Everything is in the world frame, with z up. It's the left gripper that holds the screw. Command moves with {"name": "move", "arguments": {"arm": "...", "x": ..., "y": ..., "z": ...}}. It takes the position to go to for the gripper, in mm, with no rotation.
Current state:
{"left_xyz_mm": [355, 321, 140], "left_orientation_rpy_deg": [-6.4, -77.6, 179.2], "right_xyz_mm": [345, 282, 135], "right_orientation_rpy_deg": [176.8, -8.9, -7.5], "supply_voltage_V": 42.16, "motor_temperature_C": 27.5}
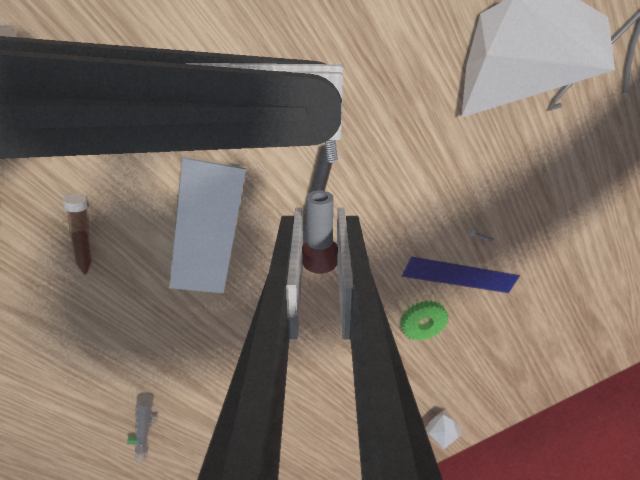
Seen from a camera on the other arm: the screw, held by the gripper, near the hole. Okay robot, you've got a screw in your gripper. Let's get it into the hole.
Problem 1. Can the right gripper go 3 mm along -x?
{"name": "move", "arguments": {"arm": "right", "x": 342, "y": 282, "z": 135}}
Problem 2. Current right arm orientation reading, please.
[176.8, -8.9, -7.5]
